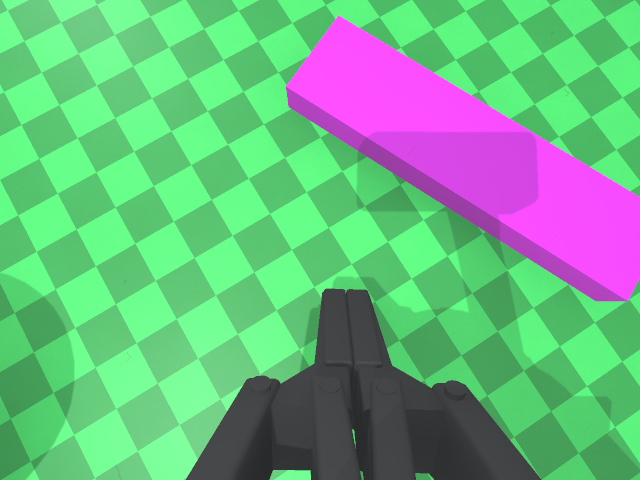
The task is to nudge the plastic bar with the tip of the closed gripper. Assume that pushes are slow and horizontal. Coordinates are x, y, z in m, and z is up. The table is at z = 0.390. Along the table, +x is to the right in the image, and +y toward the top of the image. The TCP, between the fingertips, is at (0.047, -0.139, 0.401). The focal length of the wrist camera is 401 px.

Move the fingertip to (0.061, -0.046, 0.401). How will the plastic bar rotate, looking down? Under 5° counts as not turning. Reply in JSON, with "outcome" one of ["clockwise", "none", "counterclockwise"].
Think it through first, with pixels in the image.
The push goes from (344, 317) to (377, 60).
In the image, it goes mostly up.
The center of mass is at (467, 158). Projected to the push's height, it's at (470, 154).
The push's line passes left of the center of mass.
Pushing up, left of the center of mass, turns it clockwise.
Answer: {"outcome": "clockwise"}

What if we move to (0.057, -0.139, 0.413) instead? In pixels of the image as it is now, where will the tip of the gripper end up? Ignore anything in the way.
(378, 319)

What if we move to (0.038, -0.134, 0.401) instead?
(315, 302)

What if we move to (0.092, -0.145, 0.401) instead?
(478, 333)

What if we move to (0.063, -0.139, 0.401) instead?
(391, 317)
